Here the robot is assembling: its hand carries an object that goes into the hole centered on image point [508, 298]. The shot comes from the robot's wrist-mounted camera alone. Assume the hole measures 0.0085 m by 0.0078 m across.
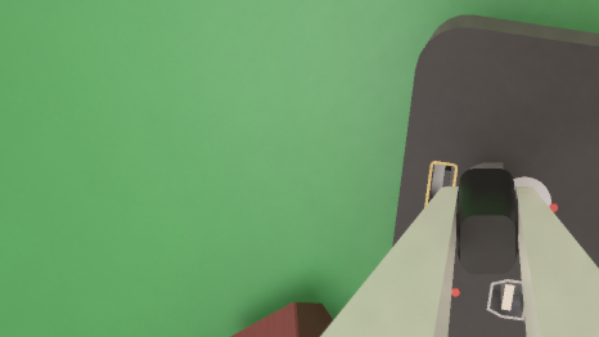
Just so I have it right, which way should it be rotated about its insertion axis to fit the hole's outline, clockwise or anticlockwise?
Clockwise

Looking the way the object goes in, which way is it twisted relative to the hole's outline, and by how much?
Counterclockwise, 8°

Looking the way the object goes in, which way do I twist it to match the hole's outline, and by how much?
Clockwise, 8°

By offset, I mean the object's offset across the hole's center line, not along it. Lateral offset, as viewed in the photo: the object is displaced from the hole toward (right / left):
Left

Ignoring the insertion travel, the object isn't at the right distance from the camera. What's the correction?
Move it farther from the camera.

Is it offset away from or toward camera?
Toward
